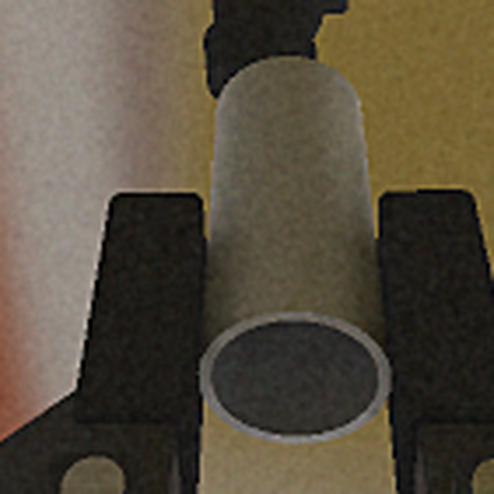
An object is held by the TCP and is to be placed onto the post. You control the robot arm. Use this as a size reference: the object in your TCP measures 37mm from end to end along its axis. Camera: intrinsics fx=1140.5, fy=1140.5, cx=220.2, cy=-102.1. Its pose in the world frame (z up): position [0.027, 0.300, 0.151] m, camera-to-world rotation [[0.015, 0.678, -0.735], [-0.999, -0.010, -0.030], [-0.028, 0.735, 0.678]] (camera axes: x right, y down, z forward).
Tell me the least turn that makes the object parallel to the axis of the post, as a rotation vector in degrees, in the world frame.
[3, -17, 7]

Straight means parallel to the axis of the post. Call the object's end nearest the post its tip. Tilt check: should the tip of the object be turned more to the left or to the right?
right

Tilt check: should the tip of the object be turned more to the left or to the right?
right

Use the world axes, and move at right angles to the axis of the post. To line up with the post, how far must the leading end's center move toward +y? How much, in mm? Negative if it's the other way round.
4.7

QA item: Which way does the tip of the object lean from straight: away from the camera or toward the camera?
The tip leans 18° away from the camera.

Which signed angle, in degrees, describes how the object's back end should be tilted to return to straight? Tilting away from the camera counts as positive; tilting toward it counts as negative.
+18°

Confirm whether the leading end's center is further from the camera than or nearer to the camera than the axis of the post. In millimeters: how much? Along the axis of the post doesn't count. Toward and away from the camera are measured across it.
2.3 mm nearer

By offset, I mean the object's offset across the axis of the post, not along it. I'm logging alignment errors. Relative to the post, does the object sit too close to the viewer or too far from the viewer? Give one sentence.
It sits too close to the viewer.

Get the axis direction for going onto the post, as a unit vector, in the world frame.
[-0.98, -0.18, -0.05]

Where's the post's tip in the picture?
x=252, y=89

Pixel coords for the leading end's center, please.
x=288, y=114

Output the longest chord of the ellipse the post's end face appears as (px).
93

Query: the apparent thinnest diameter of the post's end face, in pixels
54

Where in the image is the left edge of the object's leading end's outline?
x=216, y=106

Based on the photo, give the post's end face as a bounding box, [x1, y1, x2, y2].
[207, 60, 298, 116]

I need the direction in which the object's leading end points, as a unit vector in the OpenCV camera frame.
[0.04, -0.47, 0.88]

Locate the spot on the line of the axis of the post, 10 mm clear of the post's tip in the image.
x=240, y=160

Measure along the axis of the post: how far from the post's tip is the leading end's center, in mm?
4.2 mm

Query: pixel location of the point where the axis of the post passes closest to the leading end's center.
x=247, y=118

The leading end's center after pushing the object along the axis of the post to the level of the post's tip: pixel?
x=293, y=85
